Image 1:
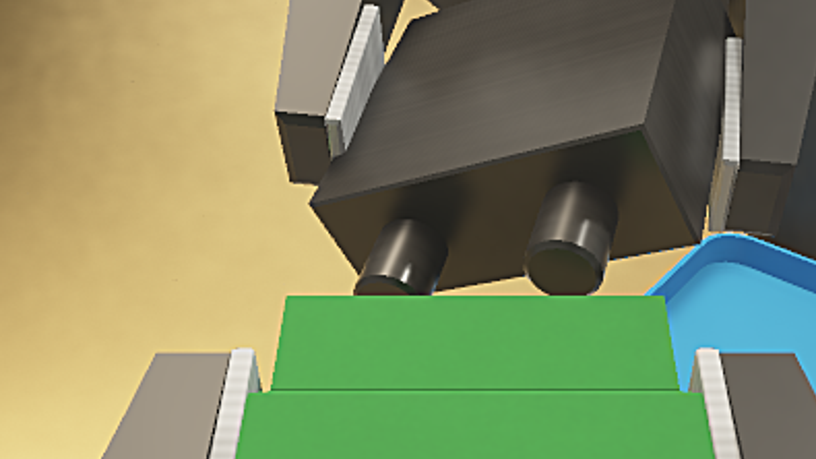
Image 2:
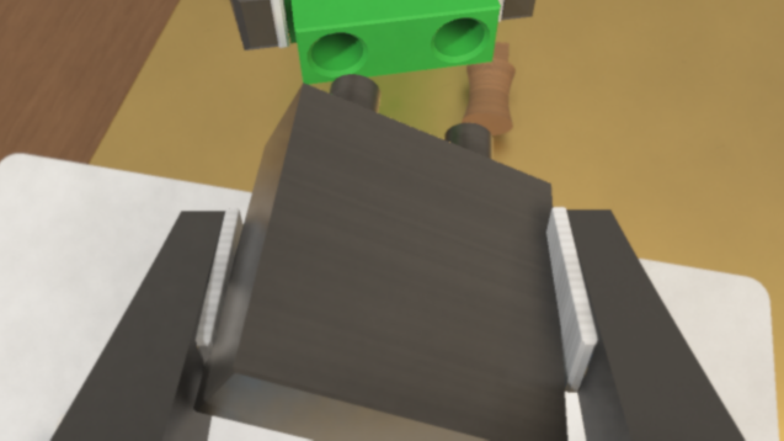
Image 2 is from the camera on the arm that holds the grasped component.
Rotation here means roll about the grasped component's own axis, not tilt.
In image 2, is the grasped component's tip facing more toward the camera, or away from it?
Away

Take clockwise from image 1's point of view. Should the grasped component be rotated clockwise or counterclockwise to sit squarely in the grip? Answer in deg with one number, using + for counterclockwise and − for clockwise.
-27
